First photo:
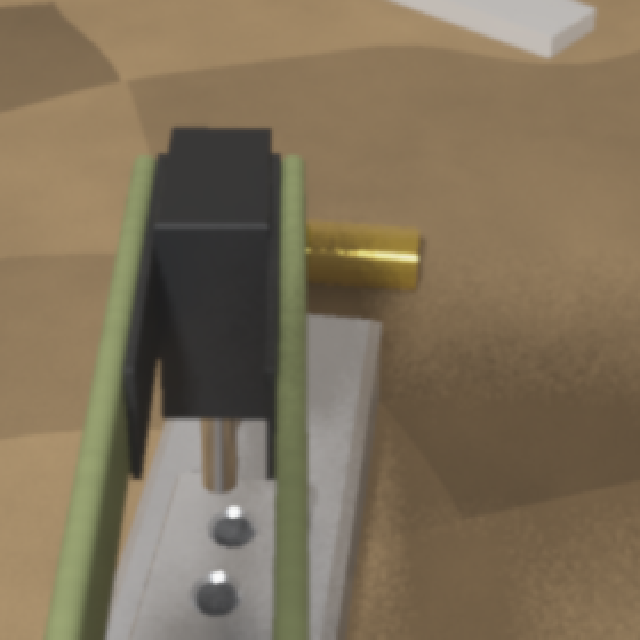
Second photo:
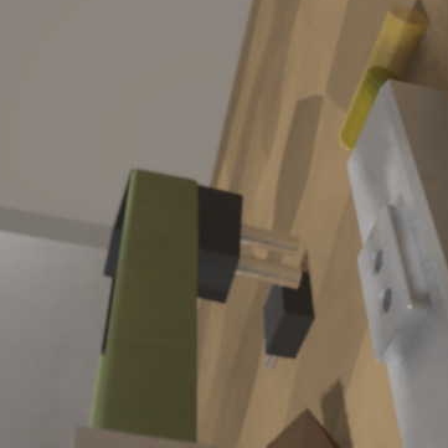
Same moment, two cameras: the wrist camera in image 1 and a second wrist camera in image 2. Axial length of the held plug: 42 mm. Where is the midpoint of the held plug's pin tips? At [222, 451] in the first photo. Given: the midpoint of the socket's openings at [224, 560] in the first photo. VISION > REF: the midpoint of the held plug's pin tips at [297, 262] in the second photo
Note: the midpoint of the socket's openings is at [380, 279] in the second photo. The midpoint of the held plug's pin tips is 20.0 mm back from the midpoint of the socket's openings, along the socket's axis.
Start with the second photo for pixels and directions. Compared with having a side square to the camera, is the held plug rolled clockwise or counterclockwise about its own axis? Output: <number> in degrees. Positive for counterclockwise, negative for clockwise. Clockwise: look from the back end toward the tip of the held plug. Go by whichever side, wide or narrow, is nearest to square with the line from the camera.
-35

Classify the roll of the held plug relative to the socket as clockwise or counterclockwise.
Counterclockwise

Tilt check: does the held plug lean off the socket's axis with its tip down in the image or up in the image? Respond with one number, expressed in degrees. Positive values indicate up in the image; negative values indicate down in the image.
-3

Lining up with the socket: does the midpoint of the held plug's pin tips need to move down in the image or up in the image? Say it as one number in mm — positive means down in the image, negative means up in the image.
0.6

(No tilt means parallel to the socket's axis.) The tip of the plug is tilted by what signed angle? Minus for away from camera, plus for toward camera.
+3°

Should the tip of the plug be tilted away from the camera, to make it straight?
Yes
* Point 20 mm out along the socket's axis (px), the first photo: [221, 455]
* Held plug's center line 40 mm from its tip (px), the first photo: [217, 189]
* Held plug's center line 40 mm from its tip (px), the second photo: [127, 221]
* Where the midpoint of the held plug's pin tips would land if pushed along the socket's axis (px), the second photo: [380, 276]
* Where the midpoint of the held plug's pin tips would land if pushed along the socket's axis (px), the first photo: [226, 556]

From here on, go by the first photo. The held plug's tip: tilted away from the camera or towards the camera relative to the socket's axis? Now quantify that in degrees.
Towards, 5°

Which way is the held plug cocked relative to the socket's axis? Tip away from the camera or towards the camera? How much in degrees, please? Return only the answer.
Towards, 5°
